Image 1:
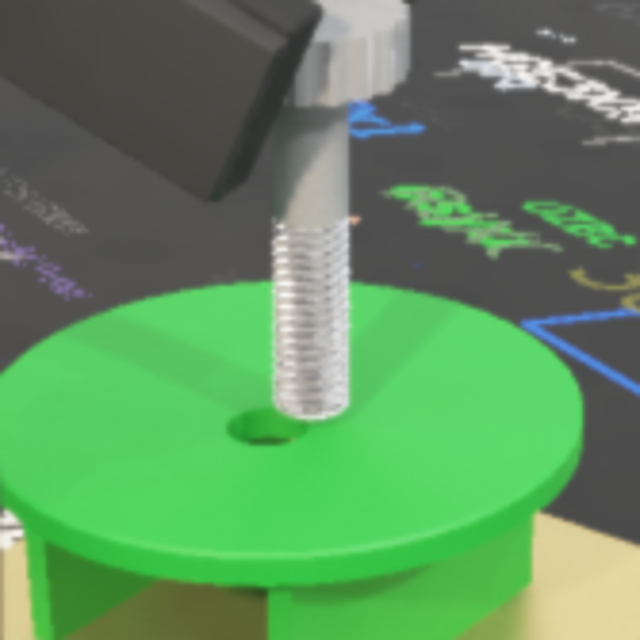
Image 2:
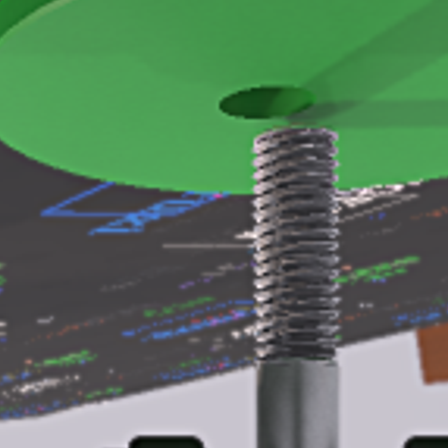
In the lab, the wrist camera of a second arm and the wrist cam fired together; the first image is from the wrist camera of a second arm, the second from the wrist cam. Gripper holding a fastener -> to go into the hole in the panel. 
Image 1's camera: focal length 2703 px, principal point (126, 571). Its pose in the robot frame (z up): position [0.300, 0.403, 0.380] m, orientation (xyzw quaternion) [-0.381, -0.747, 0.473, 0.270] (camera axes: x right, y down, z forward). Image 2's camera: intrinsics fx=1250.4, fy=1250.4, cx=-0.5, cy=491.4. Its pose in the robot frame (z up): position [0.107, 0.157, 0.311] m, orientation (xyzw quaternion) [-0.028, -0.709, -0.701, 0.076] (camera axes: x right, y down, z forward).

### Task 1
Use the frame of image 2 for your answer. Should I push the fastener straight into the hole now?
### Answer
No. Shift the fastener 3 mm left and 4 mm towards the camera. Then push it straight in.
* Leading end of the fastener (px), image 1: (311, 404)
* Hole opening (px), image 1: (267, 427)
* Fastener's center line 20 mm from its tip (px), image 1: (310, 230)
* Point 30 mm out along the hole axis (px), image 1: (258, 161)
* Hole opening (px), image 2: (267, 103)
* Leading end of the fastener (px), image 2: (295, 135)
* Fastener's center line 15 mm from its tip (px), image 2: (296, 293)
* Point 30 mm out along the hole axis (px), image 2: (270, 428)
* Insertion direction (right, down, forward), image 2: [0.00, -1.00, 0.04]
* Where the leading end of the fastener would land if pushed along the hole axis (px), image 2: (294, 116)
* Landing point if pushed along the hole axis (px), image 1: (312, 420)
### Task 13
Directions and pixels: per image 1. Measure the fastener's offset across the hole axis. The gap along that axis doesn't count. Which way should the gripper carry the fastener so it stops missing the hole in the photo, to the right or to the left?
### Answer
It should carry it to the left.
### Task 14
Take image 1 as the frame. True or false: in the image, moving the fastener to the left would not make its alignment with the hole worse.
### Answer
True
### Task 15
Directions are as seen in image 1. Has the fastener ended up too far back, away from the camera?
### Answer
Yes
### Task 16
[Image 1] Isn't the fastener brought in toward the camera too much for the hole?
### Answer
No
